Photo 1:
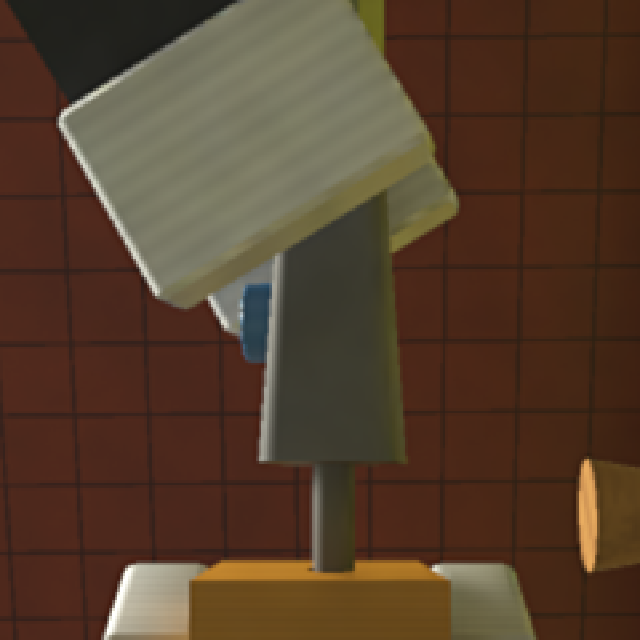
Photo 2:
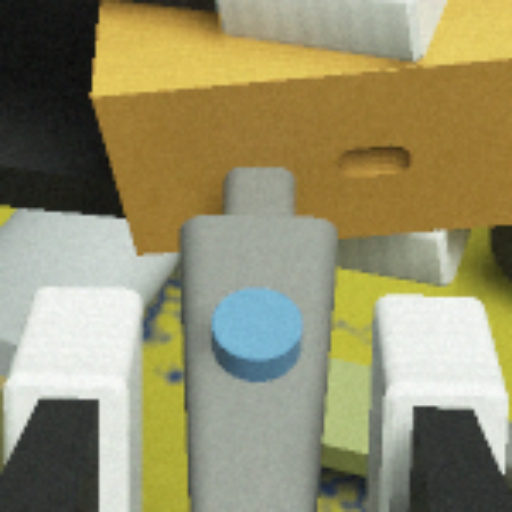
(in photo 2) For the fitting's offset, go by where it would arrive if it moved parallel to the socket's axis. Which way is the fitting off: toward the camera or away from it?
Away from the camera, 1.6 mm.
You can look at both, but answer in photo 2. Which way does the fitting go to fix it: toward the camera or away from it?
Toward the camera, 1.6 mm.
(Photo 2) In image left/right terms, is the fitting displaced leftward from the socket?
Yes
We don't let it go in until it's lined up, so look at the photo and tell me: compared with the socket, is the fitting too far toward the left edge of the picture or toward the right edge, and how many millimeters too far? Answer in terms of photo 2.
Toward the left edge, 7.9 mm
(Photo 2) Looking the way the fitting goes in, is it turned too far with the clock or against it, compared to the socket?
With it
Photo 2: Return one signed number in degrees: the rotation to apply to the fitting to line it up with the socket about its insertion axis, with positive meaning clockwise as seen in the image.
-9
